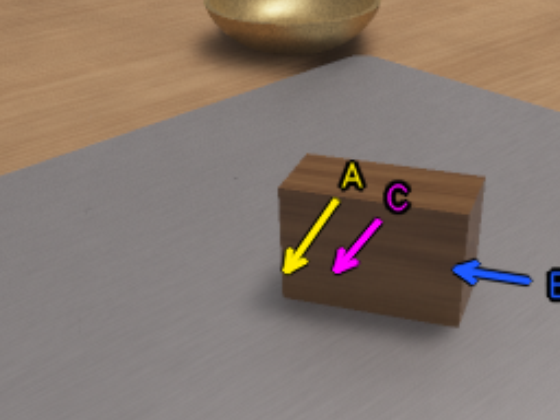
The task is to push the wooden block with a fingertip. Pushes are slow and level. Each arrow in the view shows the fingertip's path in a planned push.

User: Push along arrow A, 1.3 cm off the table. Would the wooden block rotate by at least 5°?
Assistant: Yes.
